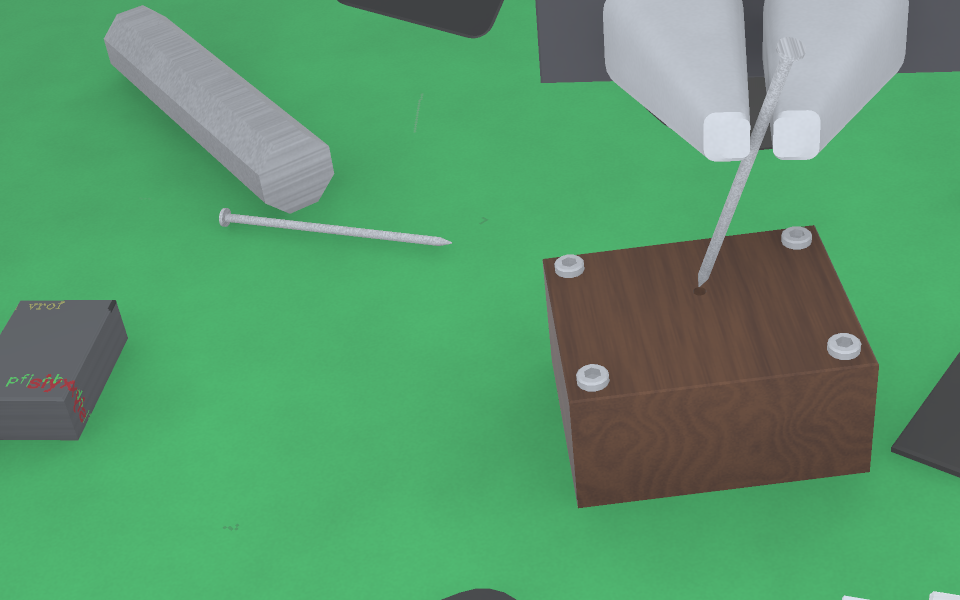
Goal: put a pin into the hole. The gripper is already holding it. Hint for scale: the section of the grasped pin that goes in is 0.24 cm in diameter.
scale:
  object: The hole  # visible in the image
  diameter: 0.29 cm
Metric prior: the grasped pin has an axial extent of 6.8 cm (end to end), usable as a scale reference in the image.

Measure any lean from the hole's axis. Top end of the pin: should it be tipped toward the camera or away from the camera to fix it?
away
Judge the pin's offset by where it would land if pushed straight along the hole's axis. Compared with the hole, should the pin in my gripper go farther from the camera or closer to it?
It should go farther from the camera.
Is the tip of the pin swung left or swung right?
It's swung left.
